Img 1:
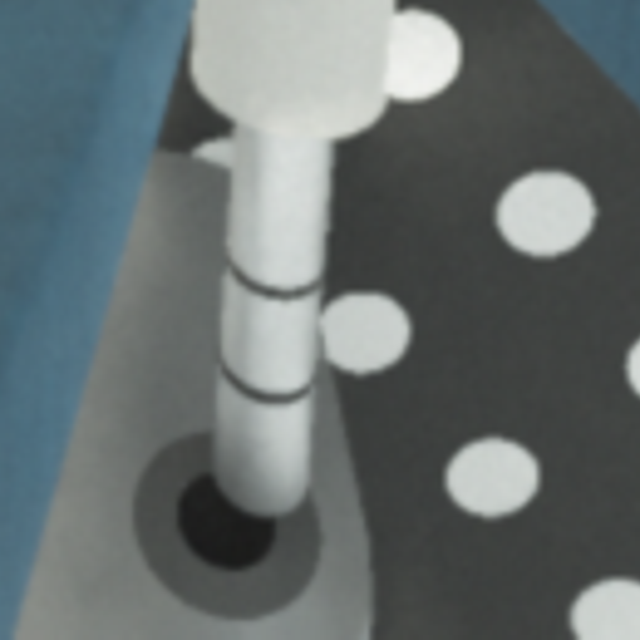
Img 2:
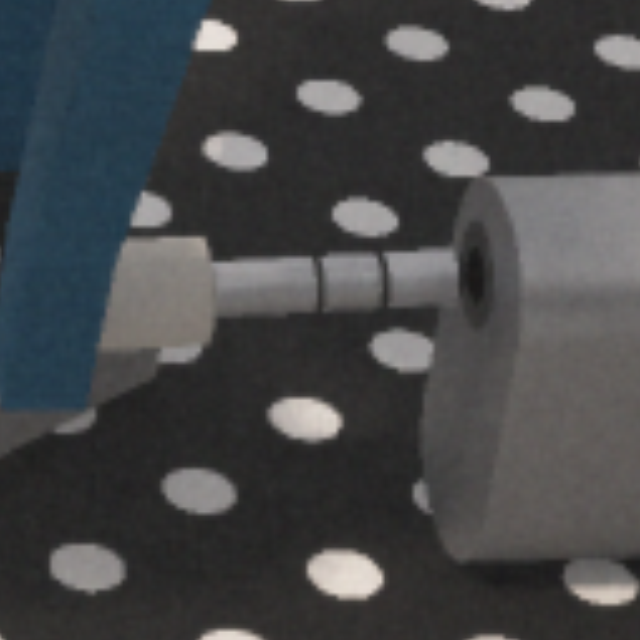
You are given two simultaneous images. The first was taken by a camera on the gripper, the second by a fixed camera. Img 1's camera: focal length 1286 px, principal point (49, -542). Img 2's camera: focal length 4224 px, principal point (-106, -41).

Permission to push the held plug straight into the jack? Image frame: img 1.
No. Tilt the held plug's back end 4° towards the camera, pivoting on its tip. Shift the held plug 2 mm left and 2 mm towards the camera. Then push it straight in.

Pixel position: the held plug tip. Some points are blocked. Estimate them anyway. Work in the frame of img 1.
(258, 484)

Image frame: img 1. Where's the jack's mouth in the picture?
(226, 519)

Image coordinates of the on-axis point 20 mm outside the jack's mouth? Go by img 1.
(238, 263)

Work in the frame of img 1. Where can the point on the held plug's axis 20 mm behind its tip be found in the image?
(277, 216)

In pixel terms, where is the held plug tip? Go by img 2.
(460, 276)

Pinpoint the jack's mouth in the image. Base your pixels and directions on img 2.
(476, 275)

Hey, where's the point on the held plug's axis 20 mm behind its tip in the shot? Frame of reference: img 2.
(289, 285)

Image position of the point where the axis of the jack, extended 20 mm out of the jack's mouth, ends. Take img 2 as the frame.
(306, 277)

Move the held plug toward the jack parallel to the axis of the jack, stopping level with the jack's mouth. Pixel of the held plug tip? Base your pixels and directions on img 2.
(468, 276)

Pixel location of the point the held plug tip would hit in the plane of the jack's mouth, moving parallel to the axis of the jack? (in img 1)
(258, 495)

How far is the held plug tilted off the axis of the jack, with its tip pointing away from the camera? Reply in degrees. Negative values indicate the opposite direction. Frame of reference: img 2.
-3

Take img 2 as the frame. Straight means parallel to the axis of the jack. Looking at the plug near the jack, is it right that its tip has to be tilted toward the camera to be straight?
No
